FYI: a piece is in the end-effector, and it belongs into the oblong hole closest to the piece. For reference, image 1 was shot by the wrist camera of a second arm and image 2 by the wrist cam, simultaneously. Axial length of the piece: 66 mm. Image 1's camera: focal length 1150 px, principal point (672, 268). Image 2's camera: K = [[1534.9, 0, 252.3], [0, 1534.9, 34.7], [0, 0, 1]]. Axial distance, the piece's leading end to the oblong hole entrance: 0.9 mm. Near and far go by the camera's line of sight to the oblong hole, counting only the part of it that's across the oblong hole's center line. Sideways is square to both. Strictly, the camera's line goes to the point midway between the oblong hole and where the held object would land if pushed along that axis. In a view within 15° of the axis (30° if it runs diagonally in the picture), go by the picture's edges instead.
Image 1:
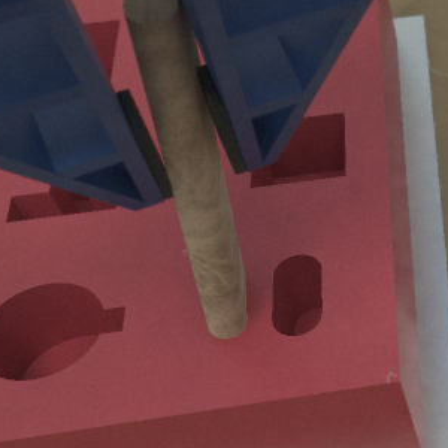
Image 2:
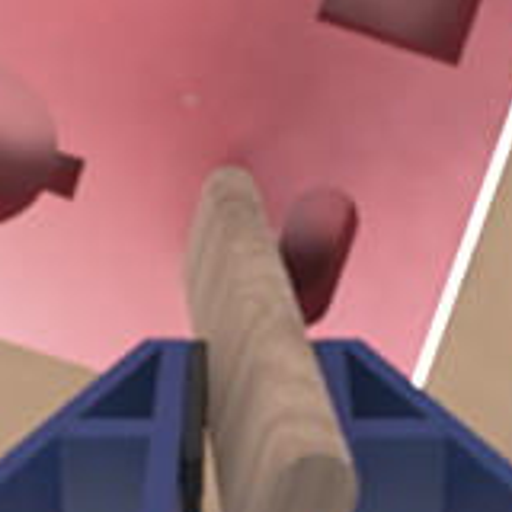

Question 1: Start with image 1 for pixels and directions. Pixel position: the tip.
(227, 300)
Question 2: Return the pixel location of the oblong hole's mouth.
(297, 294)
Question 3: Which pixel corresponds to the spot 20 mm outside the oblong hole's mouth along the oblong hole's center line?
(265, 213)
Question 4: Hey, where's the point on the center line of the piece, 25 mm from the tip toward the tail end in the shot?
(203, 202)
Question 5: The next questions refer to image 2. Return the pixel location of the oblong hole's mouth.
(310, 258)
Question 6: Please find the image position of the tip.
(218, 229)
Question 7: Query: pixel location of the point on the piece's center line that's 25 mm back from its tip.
(240, 318)
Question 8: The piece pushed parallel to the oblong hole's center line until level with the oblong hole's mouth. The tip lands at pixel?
(218, 227)
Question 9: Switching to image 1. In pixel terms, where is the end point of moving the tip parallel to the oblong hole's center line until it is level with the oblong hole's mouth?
(228, 304)
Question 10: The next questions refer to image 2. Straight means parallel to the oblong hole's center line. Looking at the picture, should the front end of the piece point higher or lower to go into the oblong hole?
lower
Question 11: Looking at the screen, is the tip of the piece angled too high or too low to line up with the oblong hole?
Too high
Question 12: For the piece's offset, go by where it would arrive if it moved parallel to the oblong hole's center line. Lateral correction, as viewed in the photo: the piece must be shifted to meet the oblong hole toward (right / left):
Right
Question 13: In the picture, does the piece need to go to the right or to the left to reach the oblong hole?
It needs to go to the right.
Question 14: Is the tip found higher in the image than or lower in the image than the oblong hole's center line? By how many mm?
3.5 mm higher
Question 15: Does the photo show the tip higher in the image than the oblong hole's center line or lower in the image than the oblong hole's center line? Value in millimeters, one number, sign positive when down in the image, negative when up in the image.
-3.5
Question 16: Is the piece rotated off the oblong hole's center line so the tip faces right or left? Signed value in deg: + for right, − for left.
-7
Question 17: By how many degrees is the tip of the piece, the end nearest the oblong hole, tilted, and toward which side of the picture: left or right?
7° to the left
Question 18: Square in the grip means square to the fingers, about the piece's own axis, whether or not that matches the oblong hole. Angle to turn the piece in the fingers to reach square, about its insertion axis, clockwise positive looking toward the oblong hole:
-17°
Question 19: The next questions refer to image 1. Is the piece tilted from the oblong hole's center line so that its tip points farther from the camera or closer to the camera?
farther
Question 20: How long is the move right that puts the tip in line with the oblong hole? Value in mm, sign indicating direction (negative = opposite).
10.4
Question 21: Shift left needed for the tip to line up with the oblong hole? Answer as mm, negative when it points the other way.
-10.4
